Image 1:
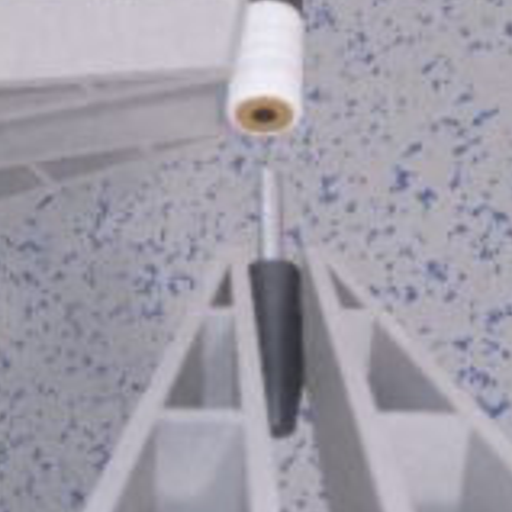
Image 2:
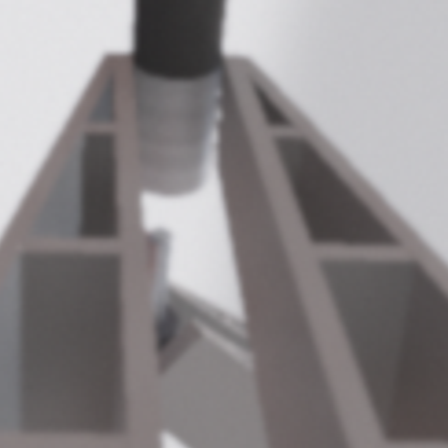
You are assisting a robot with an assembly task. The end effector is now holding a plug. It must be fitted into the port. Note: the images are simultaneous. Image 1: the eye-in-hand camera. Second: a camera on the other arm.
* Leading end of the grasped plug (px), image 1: [269, 172]
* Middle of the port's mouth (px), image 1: [264, 115]
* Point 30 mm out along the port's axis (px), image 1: [258, 276]
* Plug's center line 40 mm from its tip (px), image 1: [274, 408]
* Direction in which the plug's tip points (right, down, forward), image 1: [0.03, -0.90, 0.43]
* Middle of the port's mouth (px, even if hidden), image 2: [167, 174]
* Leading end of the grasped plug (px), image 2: [160, 232]
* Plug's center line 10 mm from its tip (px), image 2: [155, 282]
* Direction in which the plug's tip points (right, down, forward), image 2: [0.04, -0.82, -0.57]
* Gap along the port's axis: 11 mm
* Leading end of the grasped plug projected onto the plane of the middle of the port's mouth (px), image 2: [165, 169]
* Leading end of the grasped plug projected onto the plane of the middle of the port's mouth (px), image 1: [270, 114]
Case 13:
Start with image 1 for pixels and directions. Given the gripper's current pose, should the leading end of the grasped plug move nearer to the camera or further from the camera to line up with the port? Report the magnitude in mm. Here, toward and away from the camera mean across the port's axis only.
0 mm
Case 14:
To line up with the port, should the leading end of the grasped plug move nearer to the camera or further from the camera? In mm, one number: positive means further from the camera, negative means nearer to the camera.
0
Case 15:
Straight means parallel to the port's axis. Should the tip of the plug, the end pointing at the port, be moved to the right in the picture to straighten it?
Yes
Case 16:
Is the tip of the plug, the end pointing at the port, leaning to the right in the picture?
No
